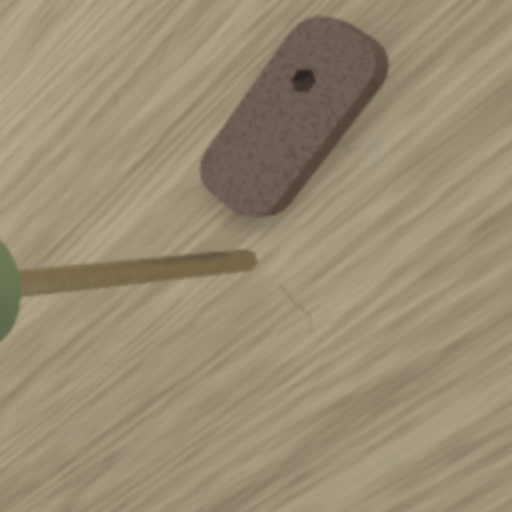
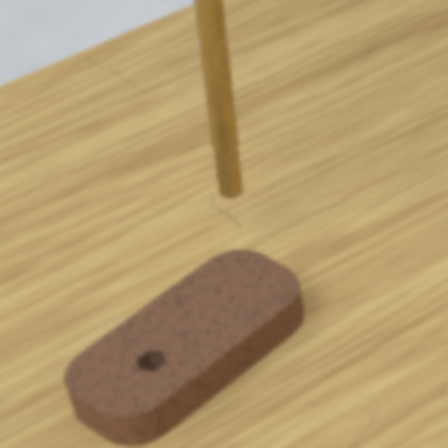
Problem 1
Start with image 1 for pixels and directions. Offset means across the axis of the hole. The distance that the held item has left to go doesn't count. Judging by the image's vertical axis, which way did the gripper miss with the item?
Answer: Down
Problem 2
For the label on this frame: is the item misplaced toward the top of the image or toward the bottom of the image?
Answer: Bottom
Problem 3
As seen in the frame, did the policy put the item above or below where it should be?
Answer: Below
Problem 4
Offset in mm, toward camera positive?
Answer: -6.1 mm
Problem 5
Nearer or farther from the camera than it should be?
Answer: farther
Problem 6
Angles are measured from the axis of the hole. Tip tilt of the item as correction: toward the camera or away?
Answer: As correction, the tip should be tilted 3° away from the camera.
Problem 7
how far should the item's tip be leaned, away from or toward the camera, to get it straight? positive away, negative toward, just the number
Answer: +3°
